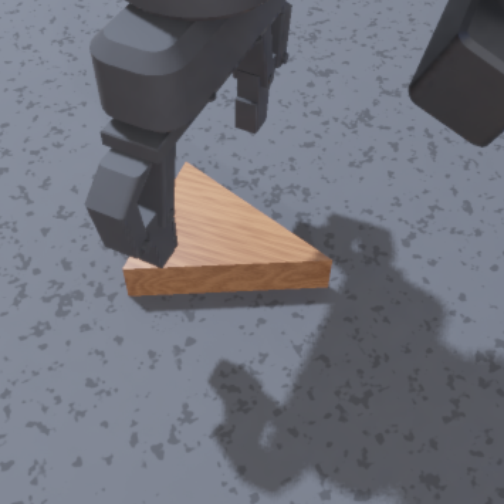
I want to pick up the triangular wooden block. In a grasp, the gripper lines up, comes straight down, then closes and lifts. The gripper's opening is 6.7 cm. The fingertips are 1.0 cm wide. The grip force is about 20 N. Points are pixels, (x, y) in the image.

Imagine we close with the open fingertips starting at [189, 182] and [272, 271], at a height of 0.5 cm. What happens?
A finger hits the triangular wooden block on the way in.
